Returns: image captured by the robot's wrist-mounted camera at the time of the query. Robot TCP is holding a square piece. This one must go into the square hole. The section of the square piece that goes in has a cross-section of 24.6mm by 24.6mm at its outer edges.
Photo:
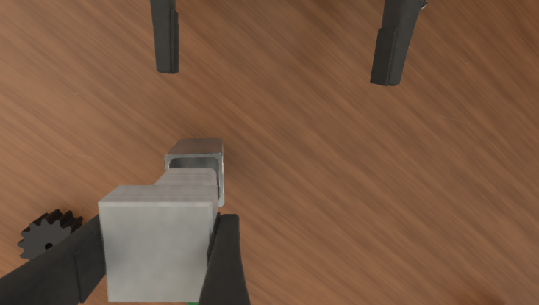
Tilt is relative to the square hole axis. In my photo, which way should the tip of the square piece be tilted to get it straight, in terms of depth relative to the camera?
Away from the camera
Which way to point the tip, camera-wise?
Away from the camera.
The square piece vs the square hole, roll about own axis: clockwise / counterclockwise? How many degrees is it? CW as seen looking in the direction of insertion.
clockwise, 1.2°
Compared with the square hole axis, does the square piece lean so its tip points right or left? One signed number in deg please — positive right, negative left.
4.2
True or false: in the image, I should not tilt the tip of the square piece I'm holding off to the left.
False
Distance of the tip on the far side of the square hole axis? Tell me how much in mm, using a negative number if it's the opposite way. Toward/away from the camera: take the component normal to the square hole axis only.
2.1
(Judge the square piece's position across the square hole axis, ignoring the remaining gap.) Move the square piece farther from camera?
No
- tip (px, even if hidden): (192, 191)
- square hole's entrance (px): (194, 181)
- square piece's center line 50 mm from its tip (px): (163, 245)
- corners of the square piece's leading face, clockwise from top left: (167, 169), (214, 169), (215, 213), (169, 213)
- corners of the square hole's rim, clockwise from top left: (168, 159), (218, 157), (219, 203), (171, 205)
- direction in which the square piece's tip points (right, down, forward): [0.00, -0.20, 0.98]
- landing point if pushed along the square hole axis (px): (194, 185)
